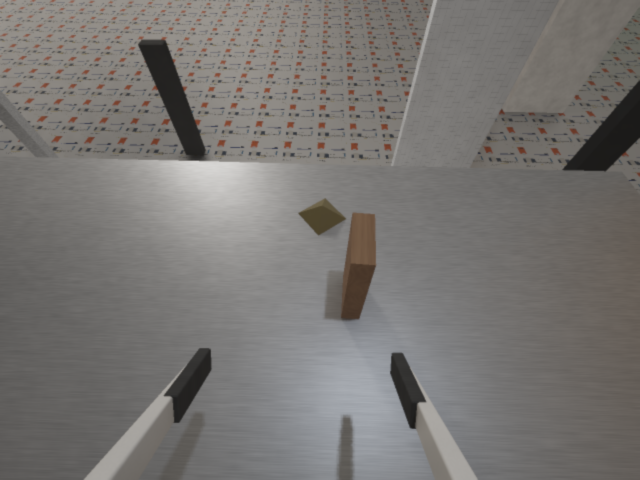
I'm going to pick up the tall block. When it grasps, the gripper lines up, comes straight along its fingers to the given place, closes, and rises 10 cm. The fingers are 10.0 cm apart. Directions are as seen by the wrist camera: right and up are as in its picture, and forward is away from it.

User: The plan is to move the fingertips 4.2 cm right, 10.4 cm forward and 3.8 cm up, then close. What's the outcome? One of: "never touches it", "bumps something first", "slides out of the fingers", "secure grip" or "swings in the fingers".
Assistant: secure grip

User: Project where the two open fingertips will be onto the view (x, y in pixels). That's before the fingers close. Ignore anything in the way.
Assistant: (299, 272) and (410, 274)

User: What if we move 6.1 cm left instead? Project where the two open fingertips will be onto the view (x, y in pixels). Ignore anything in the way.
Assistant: (102, 359) and (281, 363)

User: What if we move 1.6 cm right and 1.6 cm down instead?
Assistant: (239, 387) and (418, 391)

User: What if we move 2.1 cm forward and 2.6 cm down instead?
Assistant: (223, 386) and (382, 390)

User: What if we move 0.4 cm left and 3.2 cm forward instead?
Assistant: (223, 340) and (374, 343)
